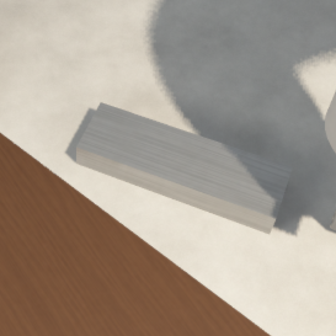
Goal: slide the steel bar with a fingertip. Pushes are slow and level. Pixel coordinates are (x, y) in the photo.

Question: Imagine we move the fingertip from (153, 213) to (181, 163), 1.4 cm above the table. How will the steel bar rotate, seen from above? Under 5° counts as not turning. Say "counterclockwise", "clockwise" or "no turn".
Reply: no turn
